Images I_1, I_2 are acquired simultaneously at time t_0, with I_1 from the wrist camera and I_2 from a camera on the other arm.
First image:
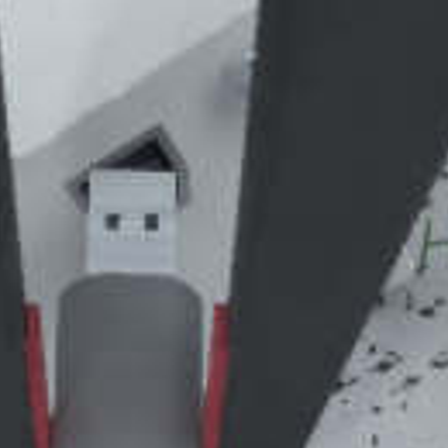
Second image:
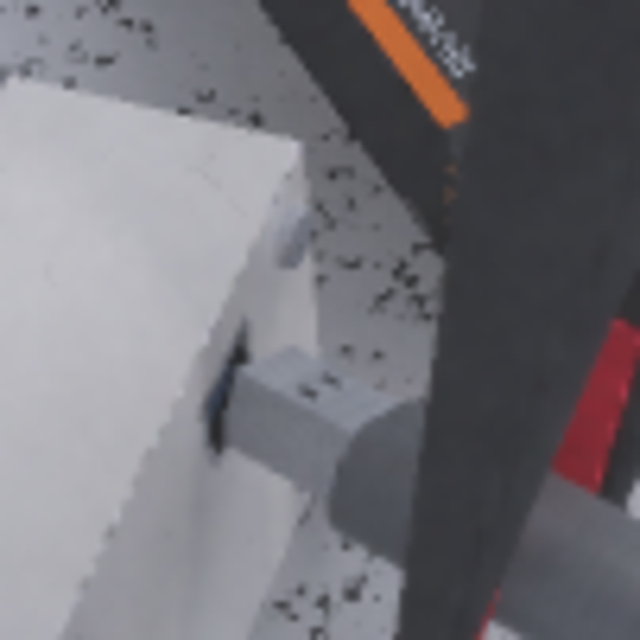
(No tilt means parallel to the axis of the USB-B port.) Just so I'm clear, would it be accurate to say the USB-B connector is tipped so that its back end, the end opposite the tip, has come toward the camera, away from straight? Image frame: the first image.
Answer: No
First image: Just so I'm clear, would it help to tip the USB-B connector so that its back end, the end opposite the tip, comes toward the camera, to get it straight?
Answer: Yes
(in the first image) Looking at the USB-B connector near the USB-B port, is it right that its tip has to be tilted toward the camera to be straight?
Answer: No
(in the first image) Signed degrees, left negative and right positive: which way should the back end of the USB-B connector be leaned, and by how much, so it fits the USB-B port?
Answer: +15°
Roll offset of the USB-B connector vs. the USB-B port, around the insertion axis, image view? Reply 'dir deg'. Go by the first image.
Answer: cw 28
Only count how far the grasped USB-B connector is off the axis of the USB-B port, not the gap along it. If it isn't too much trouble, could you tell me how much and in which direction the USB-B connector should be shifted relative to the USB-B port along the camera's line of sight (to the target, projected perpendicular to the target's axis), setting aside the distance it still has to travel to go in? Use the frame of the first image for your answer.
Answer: 1.3 mm away from the camera
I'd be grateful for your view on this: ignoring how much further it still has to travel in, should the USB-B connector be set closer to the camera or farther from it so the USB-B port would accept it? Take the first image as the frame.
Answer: farther
